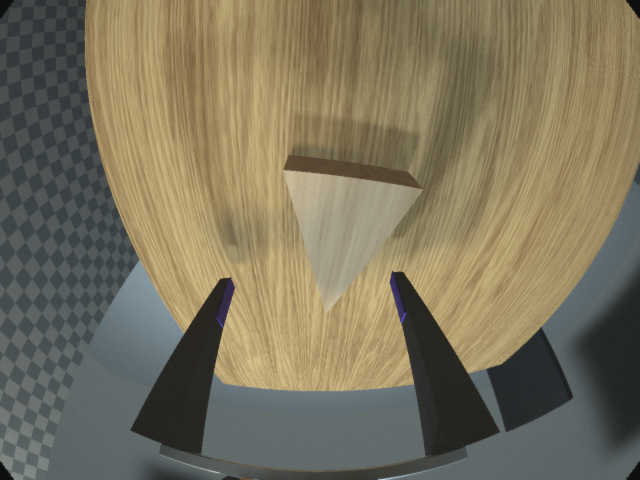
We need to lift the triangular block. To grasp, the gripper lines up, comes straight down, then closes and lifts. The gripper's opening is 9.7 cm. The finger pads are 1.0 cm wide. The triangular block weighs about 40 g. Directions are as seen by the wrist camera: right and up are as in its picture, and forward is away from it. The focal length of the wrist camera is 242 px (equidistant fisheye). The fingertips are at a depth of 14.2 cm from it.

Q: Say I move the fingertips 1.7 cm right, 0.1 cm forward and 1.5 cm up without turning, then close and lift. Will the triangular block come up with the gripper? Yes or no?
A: Yes

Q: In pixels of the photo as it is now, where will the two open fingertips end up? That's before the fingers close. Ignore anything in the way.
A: [258, 258] and [415, 251]

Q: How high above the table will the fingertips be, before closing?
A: 0.9 cm

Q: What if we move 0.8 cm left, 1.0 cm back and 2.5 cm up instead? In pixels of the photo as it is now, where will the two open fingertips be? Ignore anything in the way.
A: [214, 243] and [382, 235]

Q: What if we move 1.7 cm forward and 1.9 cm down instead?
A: [243, 304] and [382, 299]
